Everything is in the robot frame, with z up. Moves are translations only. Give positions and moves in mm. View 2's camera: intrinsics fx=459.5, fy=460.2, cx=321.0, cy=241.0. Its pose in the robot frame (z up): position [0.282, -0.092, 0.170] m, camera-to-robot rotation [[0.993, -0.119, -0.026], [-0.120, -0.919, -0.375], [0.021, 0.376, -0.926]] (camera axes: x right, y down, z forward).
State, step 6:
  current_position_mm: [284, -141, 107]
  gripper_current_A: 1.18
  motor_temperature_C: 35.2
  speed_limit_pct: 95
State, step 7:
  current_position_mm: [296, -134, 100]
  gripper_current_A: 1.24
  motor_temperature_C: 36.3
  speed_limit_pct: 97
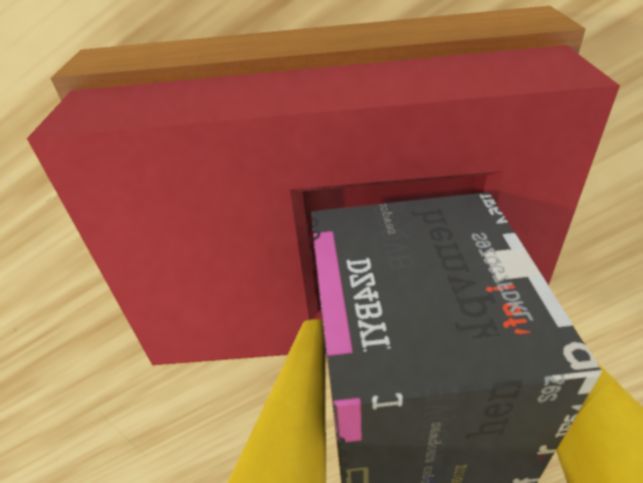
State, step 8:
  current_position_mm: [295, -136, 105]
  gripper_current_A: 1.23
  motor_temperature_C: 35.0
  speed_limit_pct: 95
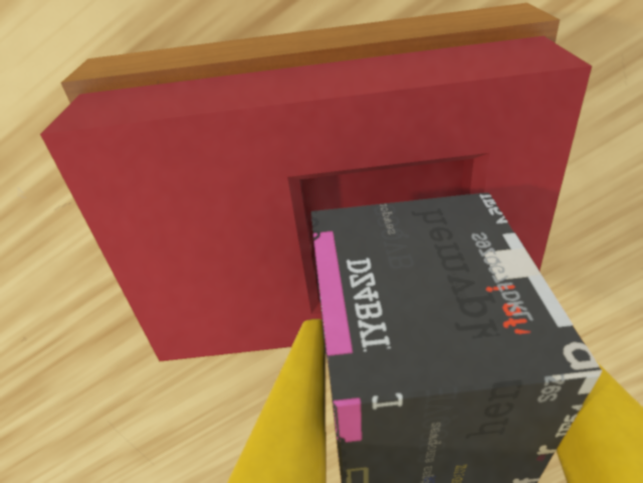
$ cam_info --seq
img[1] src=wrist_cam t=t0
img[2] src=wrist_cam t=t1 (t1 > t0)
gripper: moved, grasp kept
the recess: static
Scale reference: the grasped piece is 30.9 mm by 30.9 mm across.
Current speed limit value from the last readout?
95%
